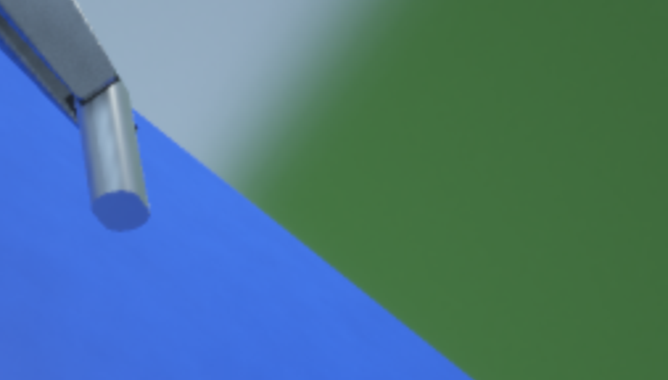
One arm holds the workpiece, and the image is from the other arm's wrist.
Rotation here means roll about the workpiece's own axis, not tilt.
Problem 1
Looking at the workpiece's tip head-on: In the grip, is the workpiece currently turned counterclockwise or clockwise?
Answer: Counterclockwise
